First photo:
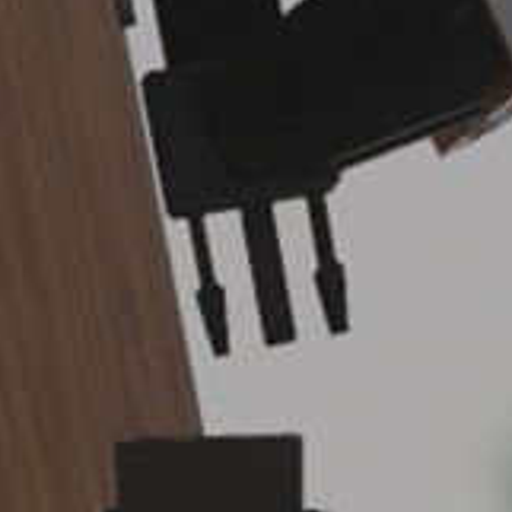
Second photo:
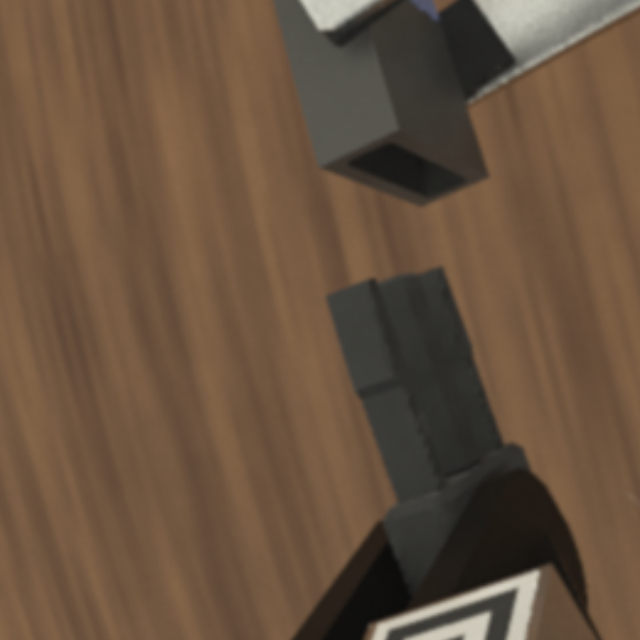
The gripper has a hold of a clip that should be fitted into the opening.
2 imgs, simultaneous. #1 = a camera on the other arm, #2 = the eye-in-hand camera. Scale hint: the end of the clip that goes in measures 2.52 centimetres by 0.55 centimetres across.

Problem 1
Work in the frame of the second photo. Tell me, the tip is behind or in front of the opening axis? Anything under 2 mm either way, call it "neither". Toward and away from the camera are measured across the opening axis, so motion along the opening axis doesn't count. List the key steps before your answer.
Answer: The second photo: tip at (387, 279), opening at (411, 172)
The first photo: tip at (281, 344), opening at (208, 437)
Let g be the gap along the axis, d the offset away from the second photo's camera, and s the offset to the right in the second photo
s ≈ -6.5 mm
In the second photo it looks 10.7 mm out along the axis: 0.95 g + 0.31 d + 0.01 s = 10.7
In the first photo it looks 12.6 mm across the axis (right is positive): -0.94 d - 0.34 s = 12.6
Solving: g = 14.9 mm, d = -11.1 mm
So: in front
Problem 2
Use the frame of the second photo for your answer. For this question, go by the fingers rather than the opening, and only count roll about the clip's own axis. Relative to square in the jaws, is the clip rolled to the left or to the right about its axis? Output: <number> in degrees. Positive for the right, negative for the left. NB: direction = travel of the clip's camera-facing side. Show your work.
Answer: Across its tip, its midline runs from (367, 287) to (408, 271)
Square in the fingers, that would run from (367, 287) to (408, 271)
So it's rolled about 0°
So: 0
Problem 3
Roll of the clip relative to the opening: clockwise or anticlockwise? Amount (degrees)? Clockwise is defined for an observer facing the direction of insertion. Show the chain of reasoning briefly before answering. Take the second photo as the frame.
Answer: Across its tip, its midline runs from (367, 287) to (408, 271)
Matched to the opening, that would run from (367, 287) to (409, 271)
So it's rolled about 2° anticlockwise
So: anticlockwise, 2°
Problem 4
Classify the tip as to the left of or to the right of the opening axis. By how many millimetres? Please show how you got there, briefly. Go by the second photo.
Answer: Tip at (387, 279), opening at (411, 172)
Gap along the axis ≈ 15.0 mm
Pushed straight in, it lands at (351, 160)
Its miss has a component of 53.6 px to the left
Scale that way ≈ 8.24 px/mm
Offset = 53.6 / 8.24 = 6.5 mm
So: left, 6.5 mm
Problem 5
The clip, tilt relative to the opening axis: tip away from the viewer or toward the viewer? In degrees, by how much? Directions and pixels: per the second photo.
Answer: toward, 10°
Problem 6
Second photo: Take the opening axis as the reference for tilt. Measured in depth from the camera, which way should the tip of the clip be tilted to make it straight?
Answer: Away from the camera
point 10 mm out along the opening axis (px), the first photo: (206, 376)
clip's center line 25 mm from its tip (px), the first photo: (252, 192)
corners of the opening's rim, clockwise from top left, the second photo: (342, 163), (390, 141), (470, 180), (429, 198)
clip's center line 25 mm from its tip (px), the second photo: (460, 486)
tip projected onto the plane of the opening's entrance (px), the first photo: (283, 434)
